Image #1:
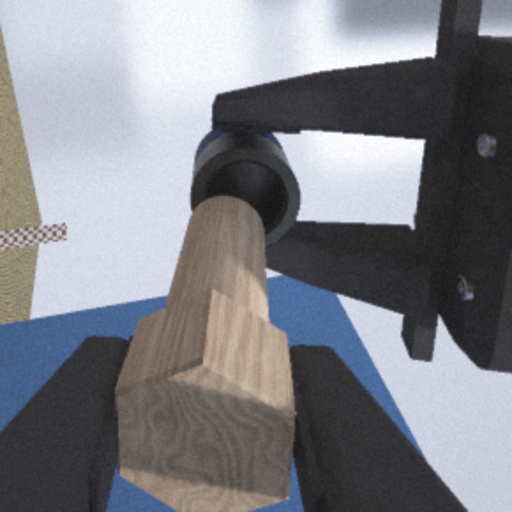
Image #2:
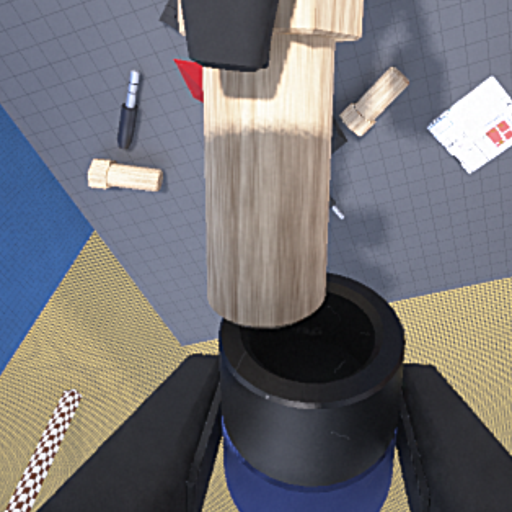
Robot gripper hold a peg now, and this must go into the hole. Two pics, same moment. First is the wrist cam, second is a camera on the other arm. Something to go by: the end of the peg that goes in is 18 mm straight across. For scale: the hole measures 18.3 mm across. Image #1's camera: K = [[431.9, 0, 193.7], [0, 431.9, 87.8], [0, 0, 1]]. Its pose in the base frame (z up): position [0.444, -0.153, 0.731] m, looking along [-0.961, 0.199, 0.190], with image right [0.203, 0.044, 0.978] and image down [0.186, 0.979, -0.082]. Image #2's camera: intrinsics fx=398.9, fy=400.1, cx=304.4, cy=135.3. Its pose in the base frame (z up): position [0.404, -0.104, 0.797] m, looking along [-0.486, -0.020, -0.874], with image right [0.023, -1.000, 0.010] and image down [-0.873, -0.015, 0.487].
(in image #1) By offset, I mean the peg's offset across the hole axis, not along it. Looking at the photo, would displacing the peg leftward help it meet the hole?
No

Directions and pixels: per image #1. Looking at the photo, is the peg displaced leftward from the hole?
Yes

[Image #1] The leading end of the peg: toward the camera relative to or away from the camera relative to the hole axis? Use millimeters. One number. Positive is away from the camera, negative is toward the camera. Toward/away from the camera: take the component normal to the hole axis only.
6.5

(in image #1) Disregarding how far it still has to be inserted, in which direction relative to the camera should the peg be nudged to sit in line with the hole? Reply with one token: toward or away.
toward

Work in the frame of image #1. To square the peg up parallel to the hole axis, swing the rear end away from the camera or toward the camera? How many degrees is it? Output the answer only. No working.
Away, 1°
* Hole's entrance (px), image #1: (245, 200)
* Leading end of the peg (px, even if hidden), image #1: (225, 228)
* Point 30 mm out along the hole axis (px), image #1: (257, 281)
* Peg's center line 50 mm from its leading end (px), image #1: (203, 431)
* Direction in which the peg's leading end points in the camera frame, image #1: [0.13, -0.20, 0.97]
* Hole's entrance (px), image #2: (311, 322)
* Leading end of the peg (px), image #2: (267, 296)
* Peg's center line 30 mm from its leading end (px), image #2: (269, 101)
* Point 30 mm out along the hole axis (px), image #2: (317, 118)
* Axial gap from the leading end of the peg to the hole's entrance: 0.8 mm
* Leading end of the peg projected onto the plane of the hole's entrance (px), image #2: (267, 300)
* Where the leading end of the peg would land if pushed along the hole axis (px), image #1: (225, 227)
